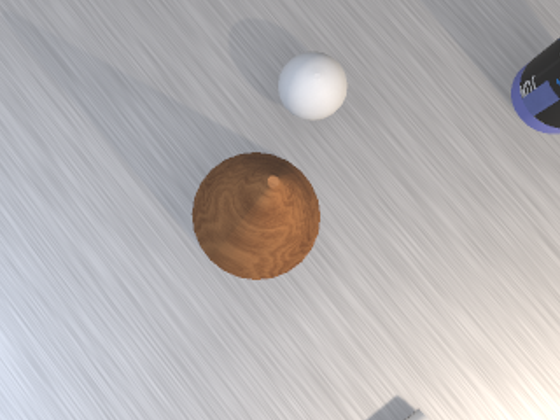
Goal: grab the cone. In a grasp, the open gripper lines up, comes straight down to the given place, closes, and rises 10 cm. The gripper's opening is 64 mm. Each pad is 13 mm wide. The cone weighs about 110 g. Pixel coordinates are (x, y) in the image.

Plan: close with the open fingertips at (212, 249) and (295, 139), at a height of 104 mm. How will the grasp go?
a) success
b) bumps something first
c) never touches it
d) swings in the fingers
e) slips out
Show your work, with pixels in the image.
Way in: clear.
The fingers overlap it by 14 mm from their tips.
Width at the pads: 14 mm
Once gripped, the pads press on it about 15° from head-on.
Weight: about 110 g
Center of mass: (259, 207), 2 mm horizontally from the middle of where it's gripped
The pads can hold that.
Answer: a
